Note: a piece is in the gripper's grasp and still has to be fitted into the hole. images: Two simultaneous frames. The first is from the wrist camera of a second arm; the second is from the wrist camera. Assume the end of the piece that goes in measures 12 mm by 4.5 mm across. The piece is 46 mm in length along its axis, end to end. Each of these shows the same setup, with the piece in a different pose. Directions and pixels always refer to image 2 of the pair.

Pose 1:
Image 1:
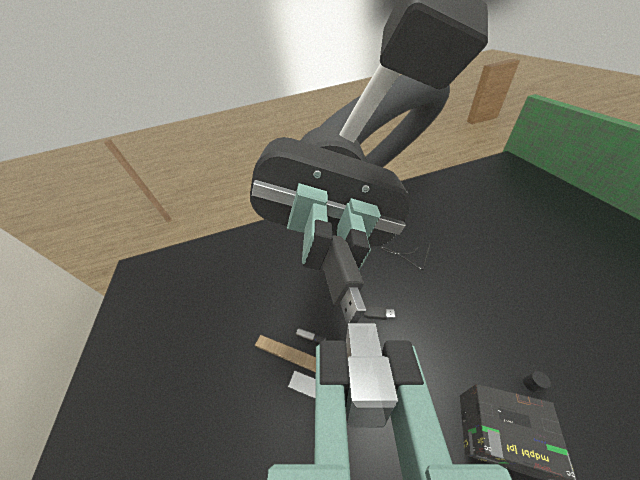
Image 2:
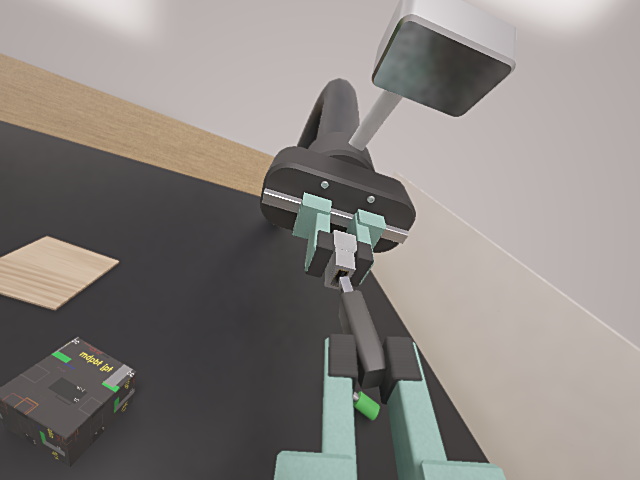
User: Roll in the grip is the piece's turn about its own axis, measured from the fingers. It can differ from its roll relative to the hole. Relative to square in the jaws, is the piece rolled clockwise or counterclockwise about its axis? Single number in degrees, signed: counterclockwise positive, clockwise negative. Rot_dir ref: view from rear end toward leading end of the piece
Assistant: 0
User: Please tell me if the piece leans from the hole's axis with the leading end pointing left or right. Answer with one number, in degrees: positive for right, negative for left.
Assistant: -12
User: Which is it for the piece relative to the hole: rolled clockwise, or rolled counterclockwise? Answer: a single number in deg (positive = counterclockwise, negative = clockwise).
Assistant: 17
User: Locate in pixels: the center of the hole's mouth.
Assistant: (339, 278)

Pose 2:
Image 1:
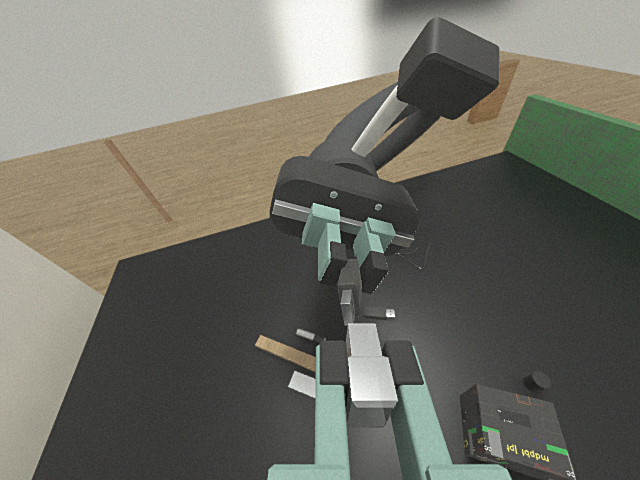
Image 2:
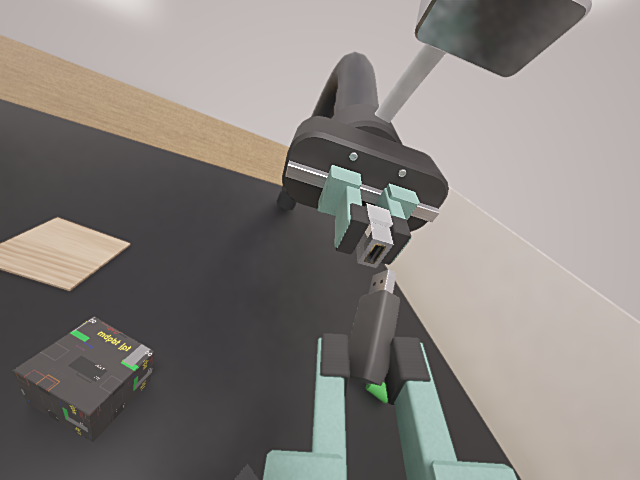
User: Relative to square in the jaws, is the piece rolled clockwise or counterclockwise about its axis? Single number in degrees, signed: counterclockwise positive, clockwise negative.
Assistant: -28
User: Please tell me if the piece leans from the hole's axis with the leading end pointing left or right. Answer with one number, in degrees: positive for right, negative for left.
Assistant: 18
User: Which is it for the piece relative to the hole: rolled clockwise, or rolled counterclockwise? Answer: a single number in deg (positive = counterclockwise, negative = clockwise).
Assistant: -13
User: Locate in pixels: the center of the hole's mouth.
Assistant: (374, 254)

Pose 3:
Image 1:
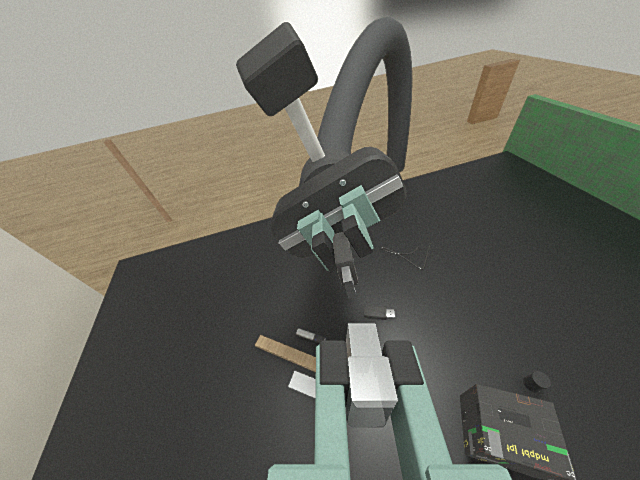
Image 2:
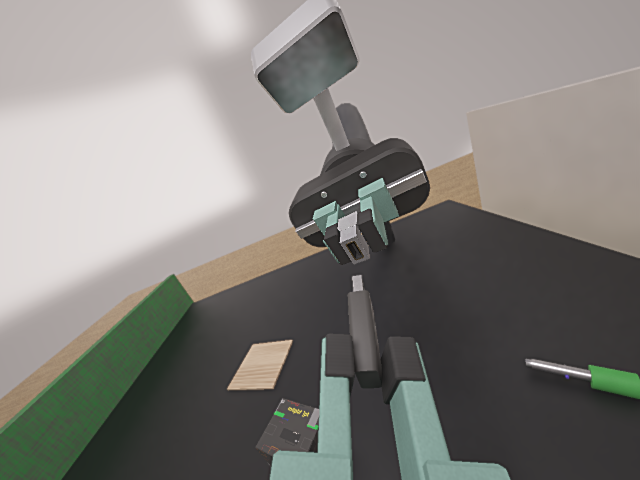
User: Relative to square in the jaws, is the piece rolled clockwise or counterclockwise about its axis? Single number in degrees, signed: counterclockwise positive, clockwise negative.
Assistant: 16
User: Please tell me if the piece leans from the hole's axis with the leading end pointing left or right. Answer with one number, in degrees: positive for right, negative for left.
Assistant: -3
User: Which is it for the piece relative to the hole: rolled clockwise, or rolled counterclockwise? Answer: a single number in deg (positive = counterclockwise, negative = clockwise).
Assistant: -16
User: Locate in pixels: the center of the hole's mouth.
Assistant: (354, 250)
